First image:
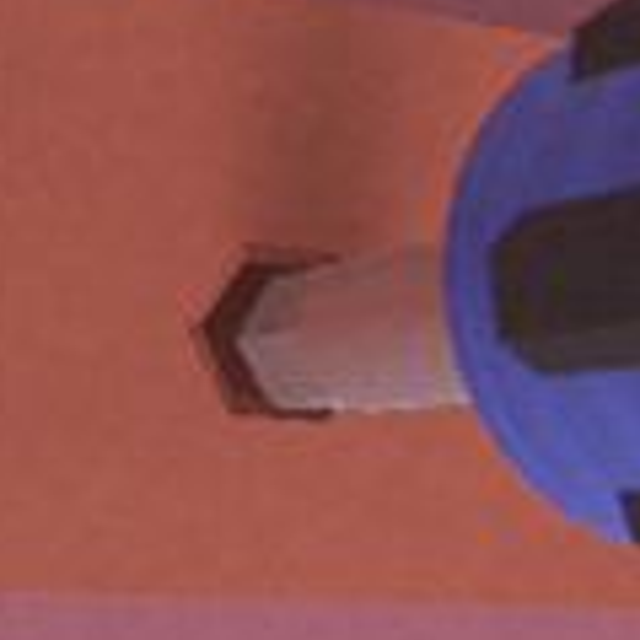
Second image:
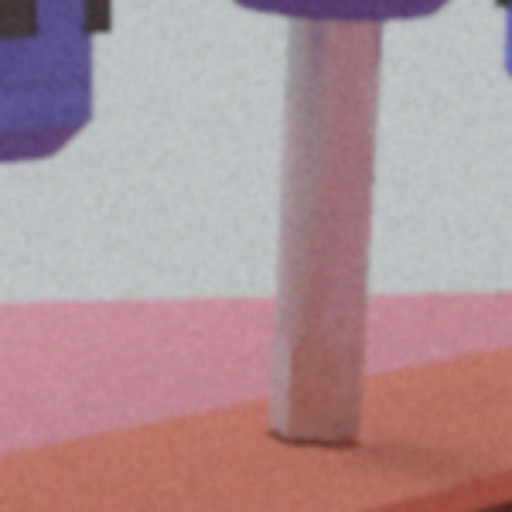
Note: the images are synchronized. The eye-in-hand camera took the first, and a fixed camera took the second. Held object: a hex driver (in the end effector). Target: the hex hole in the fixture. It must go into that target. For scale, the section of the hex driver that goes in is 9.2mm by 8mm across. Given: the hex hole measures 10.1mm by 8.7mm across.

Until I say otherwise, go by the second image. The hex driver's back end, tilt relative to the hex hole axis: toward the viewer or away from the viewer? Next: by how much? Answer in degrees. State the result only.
6 degrees toward
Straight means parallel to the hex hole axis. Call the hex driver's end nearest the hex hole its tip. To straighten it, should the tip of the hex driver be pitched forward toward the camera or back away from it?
The tip should be pitched forward toward the camera.
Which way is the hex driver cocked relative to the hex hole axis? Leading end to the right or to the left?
left
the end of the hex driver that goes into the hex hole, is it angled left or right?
left
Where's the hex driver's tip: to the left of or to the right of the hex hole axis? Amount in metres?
0.001 m left
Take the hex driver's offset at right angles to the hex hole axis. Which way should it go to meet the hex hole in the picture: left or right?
Right
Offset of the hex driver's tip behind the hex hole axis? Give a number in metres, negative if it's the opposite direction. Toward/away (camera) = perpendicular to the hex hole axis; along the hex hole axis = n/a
0.000
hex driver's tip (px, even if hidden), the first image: [303, 343]
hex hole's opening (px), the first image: [284, 333]
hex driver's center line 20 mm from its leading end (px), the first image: [446, 322]
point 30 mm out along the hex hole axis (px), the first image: [472, 342]
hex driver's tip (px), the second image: [314, 431]
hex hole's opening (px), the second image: [324, 436]
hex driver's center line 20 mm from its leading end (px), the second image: [324, 235]
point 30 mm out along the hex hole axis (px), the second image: [332, 135]
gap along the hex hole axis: 0.001 m
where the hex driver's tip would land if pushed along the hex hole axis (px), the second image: [314, 437]
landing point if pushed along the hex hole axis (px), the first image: [300, 343]
